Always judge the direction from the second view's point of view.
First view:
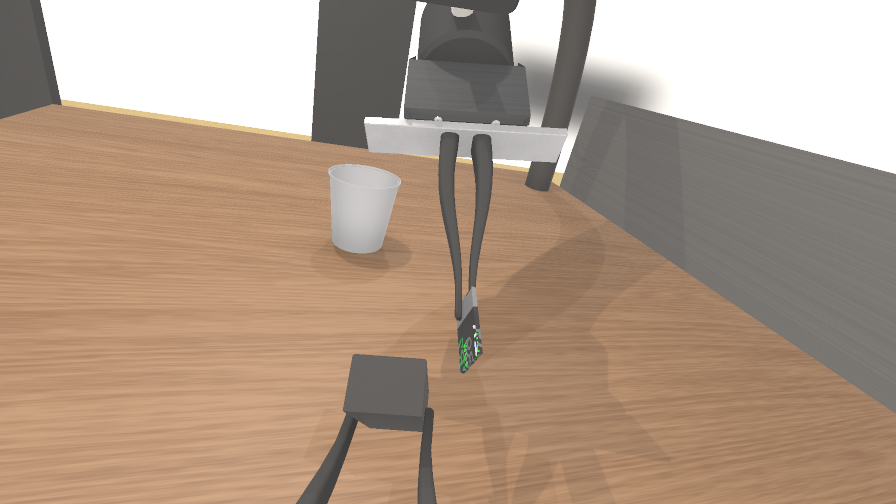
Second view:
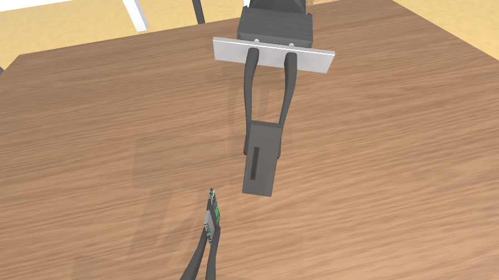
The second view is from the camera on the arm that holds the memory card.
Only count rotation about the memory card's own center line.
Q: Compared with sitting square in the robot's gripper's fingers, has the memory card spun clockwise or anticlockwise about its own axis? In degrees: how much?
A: Anticlockwise, 13°
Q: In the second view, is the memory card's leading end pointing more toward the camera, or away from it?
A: Away
